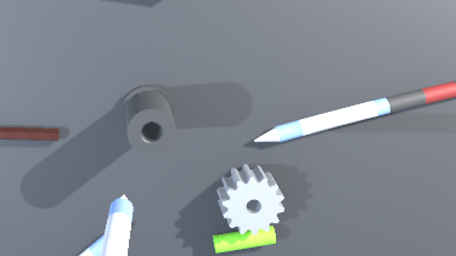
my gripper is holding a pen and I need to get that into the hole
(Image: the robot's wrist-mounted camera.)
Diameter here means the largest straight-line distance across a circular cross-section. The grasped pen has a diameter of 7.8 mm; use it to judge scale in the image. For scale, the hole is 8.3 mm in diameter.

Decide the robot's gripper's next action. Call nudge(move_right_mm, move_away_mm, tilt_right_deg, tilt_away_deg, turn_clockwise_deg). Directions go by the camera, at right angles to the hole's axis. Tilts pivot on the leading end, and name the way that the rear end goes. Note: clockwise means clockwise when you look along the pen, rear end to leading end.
nudge(13.1, -9.3, 5, 1, 0)

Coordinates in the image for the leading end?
(124, 195)

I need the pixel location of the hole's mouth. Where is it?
(151, 132)

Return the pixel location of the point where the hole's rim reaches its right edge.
(161, 131)

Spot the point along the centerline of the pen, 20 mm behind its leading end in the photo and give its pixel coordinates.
(119, 218)

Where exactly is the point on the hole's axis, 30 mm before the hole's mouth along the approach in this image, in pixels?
(156, 156)

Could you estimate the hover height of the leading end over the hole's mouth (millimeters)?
42.8

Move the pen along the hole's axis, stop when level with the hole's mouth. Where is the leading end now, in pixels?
(122, 156)
